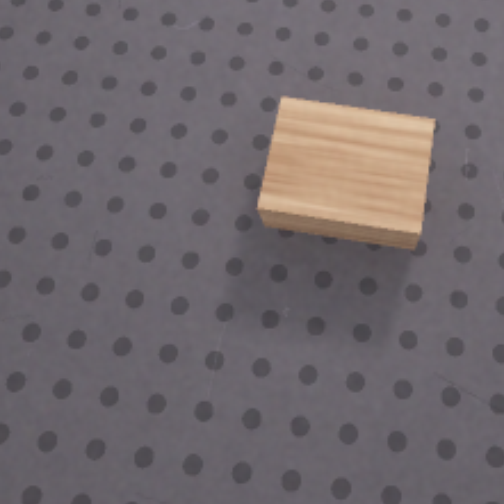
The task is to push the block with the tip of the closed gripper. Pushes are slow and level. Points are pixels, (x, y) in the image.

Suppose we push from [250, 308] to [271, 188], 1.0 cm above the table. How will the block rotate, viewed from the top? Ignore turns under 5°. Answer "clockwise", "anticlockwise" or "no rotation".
clockwise

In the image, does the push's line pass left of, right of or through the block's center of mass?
Left of it

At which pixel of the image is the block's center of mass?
[348, 173]

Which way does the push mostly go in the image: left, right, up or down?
up
